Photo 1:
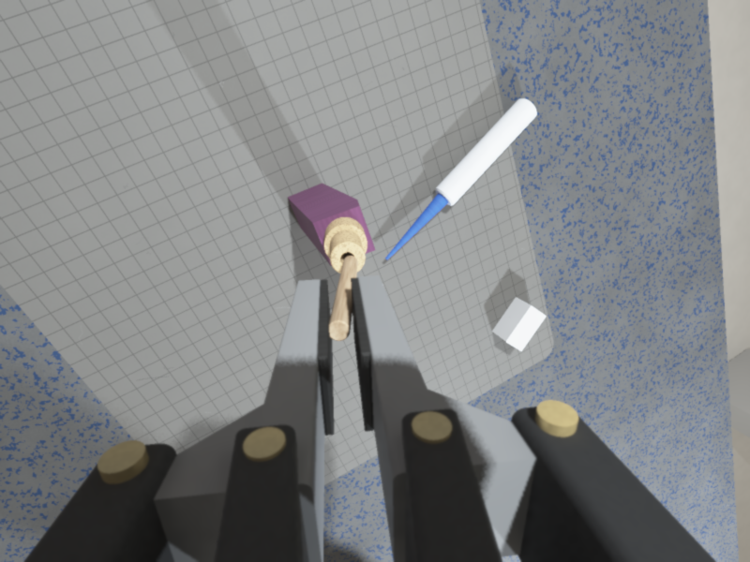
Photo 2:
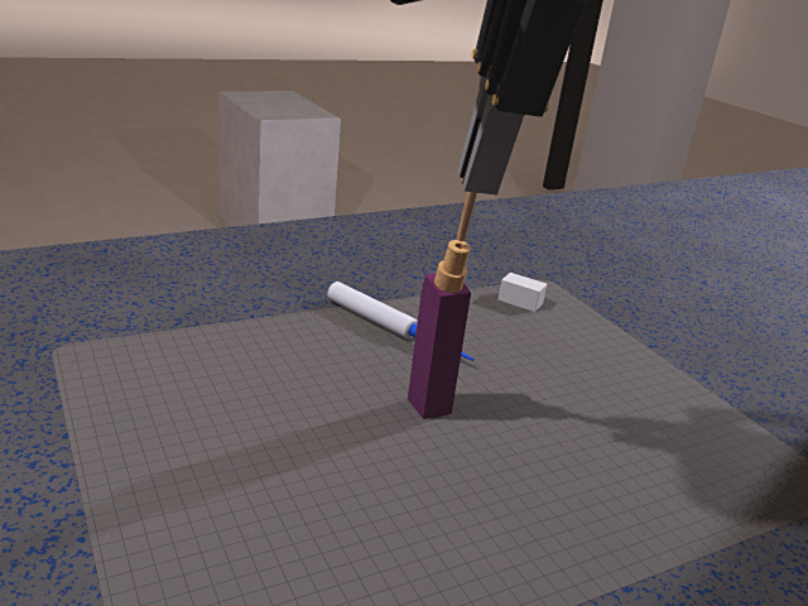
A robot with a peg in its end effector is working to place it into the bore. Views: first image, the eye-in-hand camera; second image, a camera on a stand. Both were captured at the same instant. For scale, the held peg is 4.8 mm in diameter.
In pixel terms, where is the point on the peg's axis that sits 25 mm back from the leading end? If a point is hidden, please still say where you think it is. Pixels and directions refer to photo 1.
(346, 289)
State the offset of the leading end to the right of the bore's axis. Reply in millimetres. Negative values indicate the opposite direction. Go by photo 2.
-0.5
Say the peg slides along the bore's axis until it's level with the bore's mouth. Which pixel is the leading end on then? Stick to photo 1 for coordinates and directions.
(350, 258)
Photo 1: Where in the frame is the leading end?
(350, 262)
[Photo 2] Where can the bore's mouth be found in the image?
(459, 245)
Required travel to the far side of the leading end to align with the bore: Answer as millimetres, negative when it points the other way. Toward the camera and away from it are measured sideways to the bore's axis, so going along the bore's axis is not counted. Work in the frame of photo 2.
-0.7
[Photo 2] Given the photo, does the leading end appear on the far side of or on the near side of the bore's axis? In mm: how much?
0.7 mm to the far side
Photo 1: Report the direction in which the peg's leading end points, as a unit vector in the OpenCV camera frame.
[-0.01, -0.33, 0.94]
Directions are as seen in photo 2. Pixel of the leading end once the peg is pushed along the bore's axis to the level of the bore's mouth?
(459, 244)
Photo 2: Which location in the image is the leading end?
(460, 238)
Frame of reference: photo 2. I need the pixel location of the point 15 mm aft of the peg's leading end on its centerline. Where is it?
(466, 216)
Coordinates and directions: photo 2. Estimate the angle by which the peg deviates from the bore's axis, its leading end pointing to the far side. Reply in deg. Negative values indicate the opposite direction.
7
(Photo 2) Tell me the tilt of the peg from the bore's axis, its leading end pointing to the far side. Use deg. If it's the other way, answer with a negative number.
7
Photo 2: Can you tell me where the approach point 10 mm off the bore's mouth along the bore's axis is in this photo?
(464, 230)
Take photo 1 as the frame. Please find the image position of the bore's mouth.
(347, 259)
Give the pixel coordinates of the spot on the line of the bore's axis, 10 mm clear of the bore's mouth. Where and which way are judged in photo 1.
(349, 270)
